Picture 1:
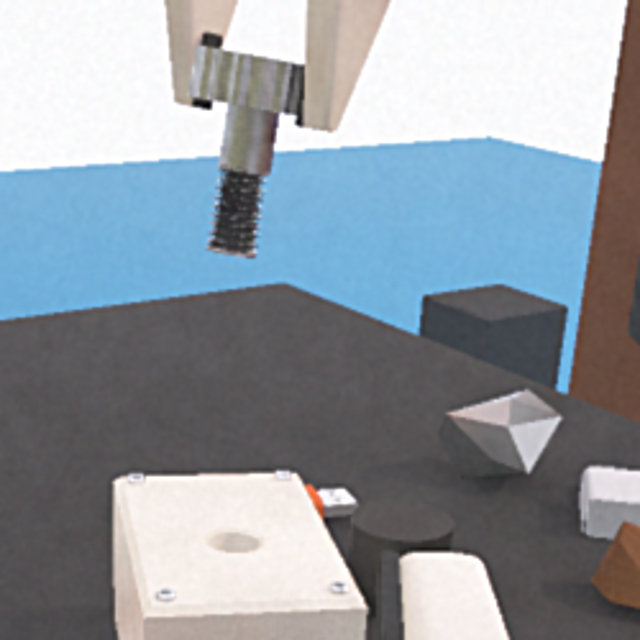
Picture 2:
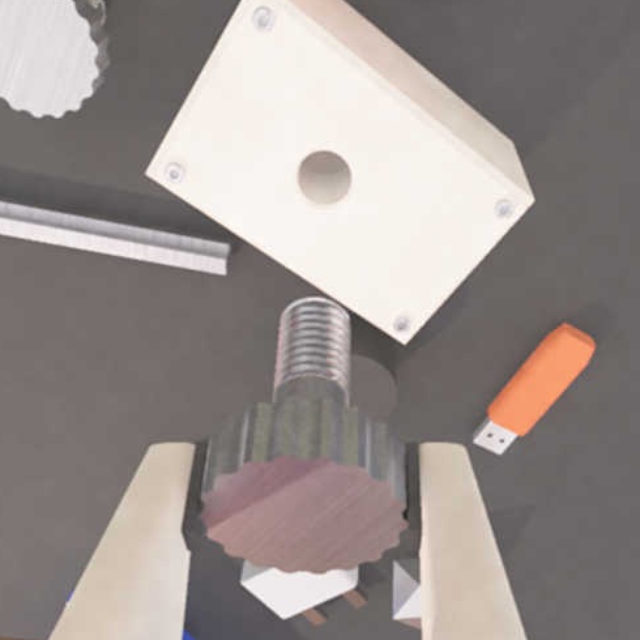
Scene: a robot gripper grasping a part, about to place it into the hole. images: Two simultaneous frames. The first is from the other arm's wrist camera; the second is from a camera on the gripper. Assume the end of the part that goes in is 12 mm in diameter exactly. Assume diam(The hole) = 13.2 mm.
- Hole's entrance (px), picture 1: (234, 540)
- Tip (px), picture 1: (231, 253)
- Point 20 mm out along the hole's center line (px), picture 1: (237, 464)
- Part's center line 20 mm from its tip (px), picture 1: (245, 160)
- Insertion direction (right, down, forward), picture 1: [-0.05, 0.89, 0.46]
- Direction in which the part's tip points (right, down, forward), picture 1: [-0.17, 0.93, 0.32]
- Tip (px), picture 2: (316, 322)
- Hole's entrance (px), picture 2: (324, 179)
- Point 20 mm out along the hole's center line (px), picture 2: (320, 214)
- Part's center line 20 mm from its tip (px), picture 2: (310, 409)
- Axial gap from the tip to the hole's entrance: 70.1 mm
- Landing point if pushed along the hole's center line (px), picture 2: (332, 169)
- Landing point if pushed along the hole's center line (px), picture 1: (221, 540)
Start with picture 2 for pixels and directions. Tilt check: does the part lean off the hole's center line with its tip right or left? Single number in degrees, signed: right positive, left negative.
-2
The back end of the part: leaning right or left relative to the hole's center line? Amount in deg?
2° right
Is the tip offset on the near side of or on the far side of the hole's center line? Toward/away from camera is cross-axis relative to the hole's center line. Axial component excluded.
Near side
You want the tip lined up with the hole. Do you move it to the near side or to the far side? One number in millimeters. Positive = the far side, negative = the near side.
2.8
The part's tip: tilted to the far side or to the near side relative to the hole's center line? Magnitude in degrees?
11° to the near side
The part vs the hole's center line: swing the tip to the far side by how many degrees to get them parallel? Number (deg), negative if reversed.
11
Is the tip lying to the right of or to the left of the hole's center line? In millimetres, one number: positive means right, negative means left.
1.6
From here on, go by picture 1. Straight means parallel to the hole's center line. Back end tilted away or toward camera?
away
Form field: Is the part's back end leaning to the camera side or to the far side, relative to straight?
The back end leans 8° to the far side.
